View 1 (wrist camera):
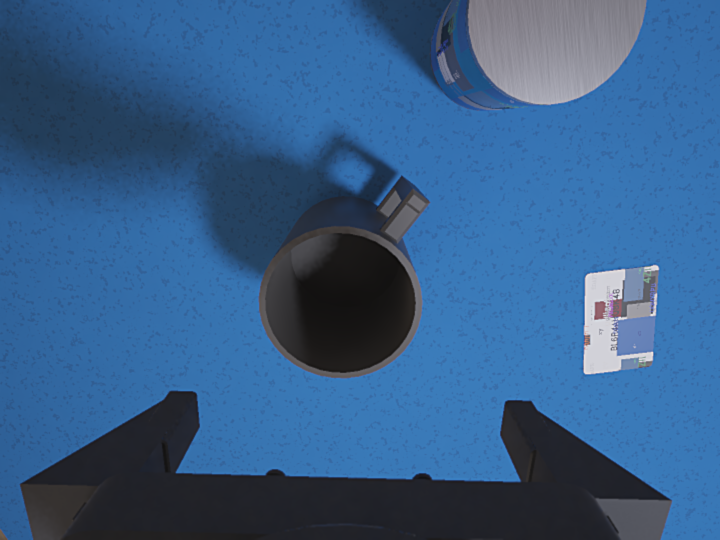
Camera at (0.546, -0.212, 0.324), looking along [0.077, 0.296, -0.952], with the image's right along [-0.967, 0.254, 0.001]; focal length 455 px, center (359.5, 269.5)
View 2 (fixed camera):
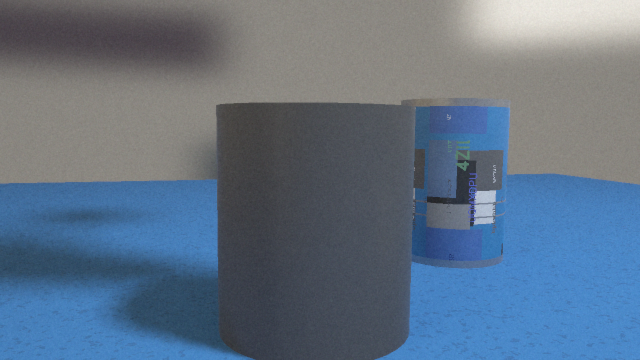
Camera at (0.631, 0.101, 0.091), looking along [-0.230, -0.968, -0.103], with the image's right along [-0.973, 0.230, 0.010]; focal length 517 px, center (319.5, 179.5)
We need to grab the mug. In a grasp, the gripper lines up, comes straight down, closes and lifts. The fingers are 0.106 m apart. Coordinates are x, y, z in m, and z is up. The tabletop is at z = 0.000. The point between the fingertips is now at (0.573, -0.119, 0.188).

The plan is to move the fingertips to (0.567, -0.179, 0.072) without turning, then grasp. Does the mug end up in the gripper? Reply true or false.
true

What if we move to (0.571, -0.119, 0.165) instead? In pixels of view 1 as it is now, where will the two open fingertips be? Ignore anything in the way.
(224, 373) and (489, 381)

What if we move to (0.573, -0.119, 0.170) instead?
(214, 381) and (487, 389)

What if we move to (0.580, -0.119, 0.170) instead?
(198, 386) and (471, 393)

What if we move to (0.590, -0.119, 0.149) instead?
(192, 365) and (437, 372)
